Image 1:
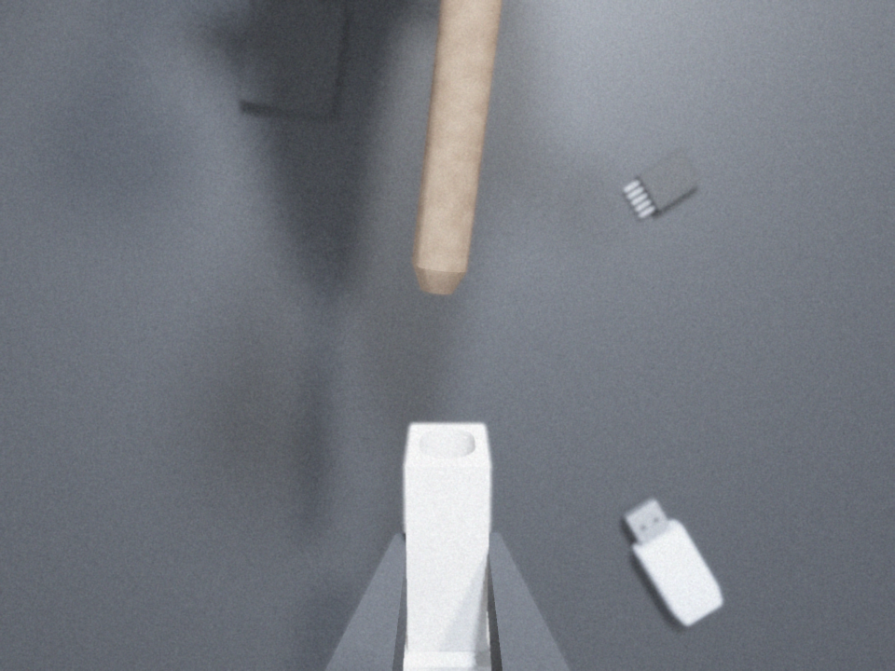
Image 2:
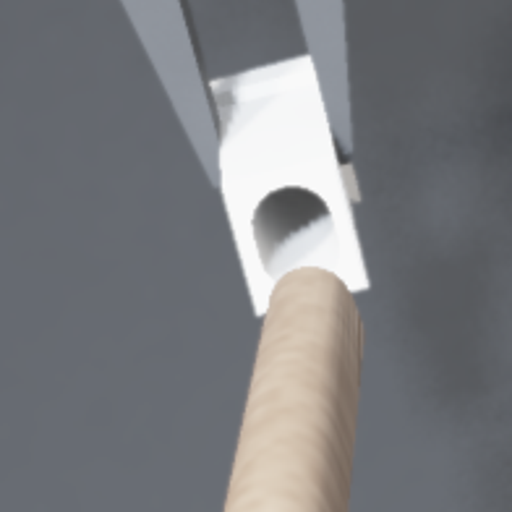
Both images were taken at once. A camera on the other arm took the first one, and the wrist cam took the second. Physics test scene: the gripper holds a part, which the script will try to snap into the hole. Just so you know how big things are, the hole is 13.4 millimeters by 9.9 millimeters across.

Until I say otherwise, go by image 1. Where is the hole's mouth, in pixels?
(447, 442)
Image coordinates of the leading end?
(436, 289)
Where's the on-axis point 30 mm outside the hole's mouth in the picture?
(447, 274)
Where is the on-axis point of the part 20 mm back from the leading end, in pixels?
(451, 165)
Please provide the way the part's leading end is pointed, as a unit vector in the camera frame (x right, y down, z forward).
[-0.12, 0.97, 0.22]
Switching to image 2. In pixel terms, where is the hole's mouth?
(295, 237)
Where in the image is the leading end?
(319, 303)
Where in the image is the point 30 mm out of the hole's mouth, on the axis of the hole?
(306, 328)
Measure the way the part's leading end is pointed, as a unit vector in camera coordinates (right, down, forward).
[0.10, -0.37, 0.92]
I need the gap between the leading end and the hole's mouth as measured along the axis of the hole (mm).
27.6
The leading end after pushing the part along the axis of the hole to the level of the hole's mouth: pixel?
(307, 222)
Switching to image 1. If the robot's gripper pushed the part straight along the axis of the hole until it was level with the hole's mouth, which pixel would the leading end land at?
(436, 446)
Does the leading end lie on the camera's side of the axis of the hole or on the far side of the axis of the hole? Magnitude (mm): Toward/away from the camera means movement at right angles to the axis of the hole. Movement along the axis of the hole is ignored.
1.5 mm to the camera's side
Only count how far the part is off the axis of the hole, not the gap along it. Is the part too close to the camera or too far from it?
Too close
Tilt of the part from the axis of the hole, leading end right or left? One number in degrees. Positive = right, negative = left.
-7
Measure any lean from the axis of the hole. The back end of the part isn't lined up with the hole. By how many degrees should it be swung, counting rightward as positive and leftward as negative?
-7°
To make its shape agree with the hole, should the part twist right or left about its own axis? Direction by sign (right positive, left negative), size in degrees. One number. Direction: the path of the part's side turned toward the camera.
-6
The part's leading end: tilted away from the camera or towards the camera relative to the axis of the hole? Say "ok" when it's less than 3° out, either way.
ok
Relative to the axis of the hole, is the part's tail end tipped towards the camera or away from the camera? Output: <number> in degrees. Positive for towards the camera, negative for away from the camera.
-1
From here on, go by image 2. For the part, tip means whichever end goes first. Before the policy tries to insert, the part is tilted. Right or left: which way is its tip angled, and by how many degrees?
Right, 7 degrees
